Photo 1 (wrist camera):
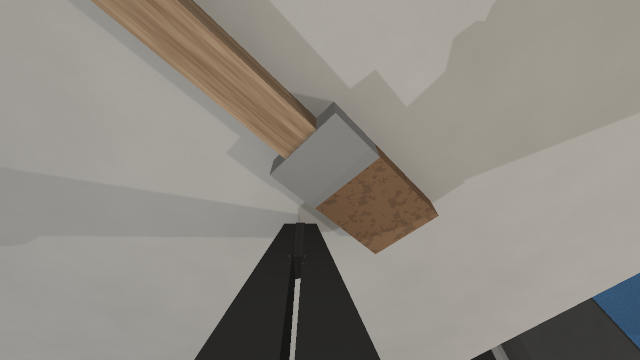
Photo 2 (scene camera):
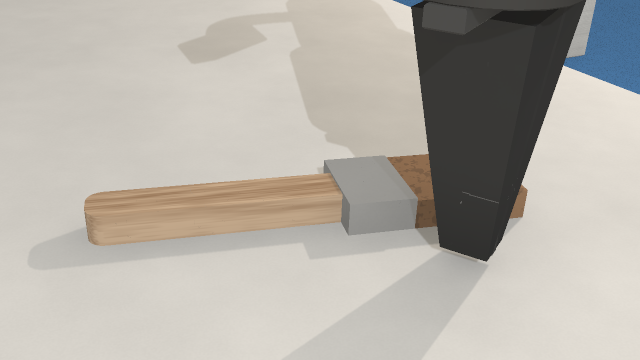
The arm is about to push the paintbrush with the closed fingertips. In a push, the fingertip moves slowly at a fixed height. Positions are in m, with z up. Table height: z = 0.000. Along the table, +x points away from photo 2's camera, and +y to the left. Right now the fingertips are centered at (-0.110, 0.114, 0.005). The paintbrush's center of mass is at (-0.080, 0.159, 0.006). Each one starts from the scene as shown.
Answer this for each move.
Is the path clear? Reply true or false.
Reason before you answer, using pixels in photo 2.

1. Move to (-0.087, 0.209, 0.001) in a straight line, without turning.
Path of the gripper's tip: (470, 246) to (207, 213)
Height above the table: 0.005 m to 0.001 m
After 0.018 m, a finger hits the paintbrush at (410, 198).
Answer: false

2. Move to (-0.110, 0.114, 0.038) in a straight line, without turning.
Path of the gripper's tip: (470, 246) to (484, 158)
Height above the table: 0.005 m to 0.038 m
Nothing is in the way.
Answer: true
